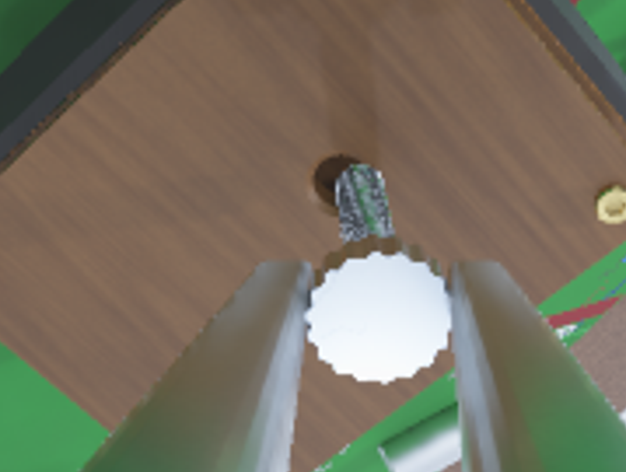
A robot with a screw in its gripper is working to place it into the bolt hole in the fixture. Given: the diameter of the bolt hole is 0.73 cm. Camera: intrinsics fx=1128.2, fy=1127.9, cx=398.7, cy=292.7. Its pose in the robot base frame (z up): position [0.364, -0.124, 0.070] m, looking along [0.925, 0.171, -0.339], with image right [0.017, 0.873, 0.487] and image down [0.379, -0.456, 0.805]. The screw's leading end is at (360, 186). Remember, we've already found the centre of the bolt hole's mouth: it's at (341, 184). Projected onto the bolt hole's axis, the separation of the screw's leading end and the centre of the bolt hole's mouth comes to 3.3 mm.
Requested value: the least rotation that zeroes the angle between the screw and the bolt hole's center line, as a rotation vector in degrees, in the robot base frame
[4, -2, 3]

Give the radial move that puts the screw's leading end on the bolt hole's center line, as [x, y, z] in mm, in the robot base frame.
[0.8, -2.5, -0.6]

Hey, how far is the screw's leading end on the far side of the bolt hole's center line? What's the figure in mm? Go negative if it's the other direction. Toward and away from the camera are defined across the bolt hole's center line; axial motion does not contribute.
-1.4

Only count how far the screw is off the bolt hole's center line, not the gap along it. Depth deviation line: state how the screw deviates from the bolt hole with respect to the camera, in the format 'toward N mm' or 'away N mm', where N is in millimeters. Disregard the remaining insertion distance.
toward 1.4 mm

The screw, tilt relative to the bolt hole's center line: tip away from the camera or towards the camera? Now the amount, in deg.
Away, 1 degree

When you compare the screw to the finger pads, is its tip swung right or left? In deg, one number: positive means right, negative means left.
-5

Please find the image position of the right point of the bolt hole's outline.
(370, 187)

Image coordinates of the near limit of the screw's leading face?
(362, 164)

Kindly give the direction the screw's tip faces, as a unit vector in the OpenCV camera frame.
[-0.09, -0.46, 0.88]

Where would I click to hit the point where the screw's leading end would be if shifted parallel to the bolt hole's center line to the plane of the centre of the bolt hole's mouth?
(360, 175)
